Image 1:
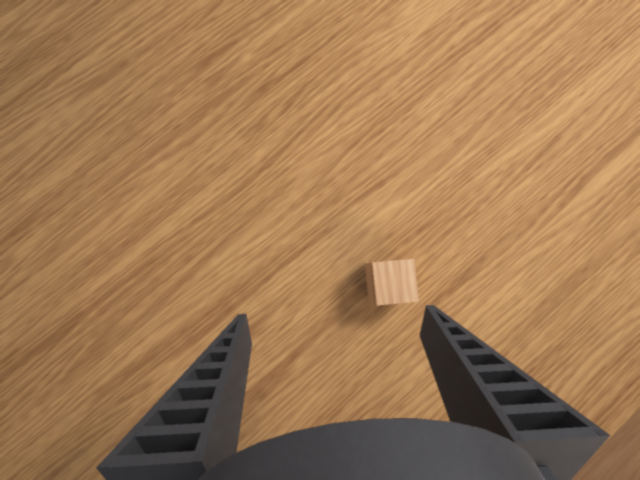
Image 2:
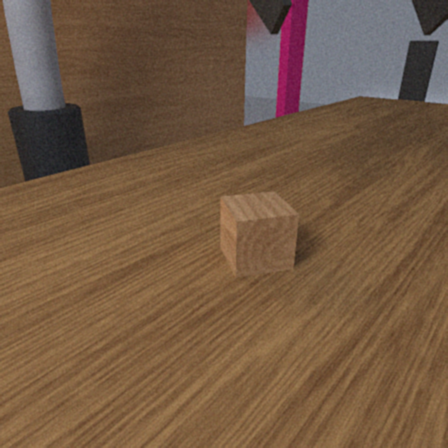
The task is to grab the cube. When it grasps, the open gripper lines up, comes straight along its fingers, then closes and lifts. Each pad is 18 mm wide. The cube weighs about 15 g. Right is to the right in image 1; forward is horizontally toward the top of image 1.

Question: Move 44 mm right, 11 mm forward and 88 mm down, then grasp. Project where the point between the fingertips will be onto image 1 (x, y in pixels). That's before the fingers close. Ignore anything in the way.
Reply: (386, 283)

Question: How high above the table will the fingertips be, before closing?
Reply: 19 mm

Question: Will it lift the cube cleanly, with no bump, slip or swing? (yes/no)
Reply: yes

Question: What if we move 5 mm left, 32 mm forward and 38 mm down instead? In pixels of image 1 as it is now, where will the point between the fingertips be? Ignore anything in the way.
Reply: (321, 252)

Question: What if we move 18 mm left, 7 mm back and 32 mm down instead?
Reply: (296, 326)

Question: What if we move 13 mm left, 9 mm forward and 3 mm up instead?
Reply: (306, 303)
